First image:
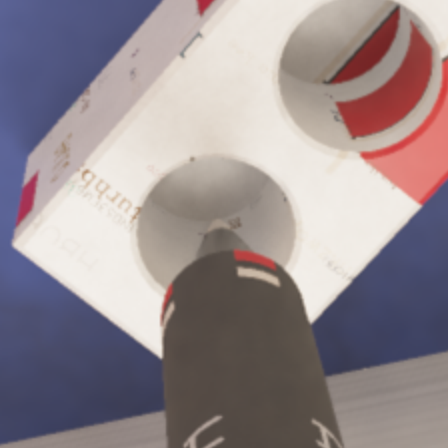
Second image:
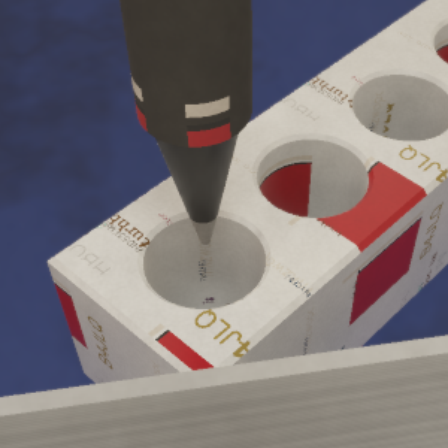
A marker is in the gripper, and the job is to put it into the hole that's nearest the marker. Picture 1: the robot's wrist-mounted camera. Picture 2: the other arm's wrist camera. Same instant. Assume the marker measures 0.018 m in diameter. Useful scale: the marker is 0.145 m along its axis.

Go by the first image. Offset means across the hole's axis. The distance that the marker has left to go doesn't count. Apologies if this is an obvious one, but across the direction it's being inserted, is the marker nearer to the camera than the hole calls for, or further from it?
nearer

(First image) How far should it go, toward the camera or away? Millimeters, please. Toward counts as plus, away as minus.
-2.3 mm

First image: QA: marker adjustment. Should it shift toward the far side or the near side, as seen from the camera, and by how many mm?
Far side, 2.3 mm
